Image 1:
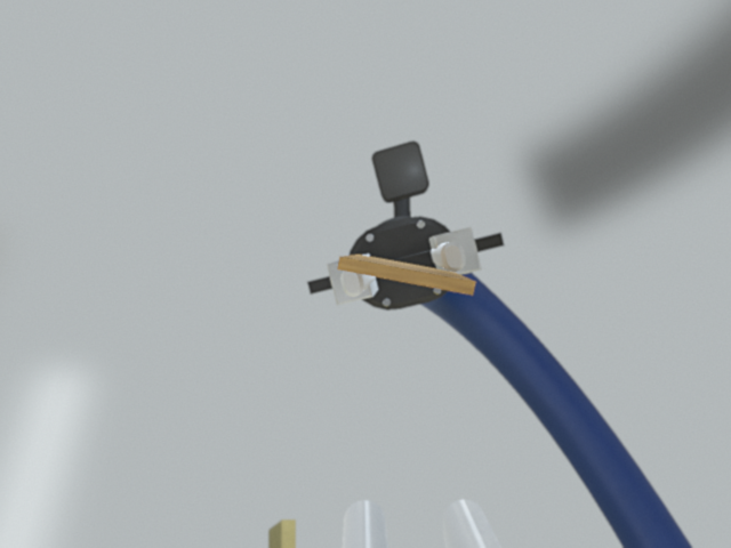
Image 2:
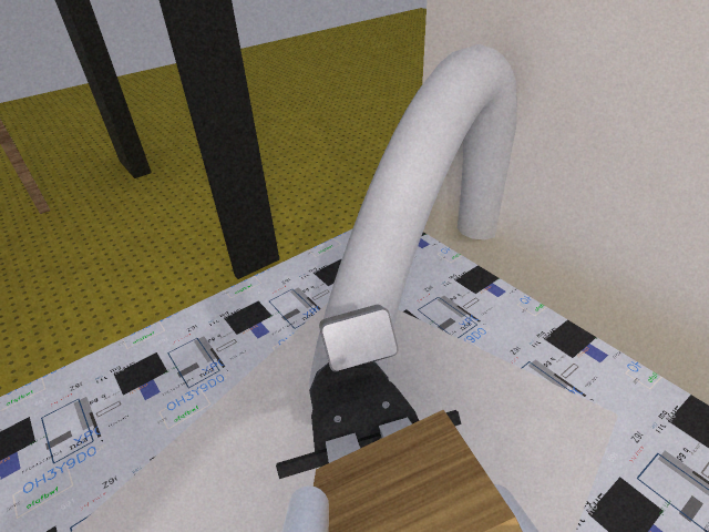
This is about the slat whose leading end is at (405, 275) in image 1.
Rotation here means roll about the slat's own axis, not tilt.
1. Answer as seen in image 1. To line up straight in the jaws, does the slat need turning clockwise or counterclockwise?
counterclockwise
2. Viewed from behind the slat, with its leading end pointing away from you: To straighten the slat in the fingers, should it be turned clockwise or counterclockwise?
clockwise
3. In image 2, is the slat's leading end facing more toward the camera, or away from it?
away
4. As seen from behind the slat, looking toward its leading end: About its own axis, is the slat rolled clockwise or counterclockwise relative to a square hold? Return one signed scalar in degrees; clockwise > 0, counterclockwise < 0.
-25
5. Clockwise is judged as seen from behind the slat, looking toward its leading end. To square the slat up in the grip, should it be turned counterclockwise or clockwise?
clockwise
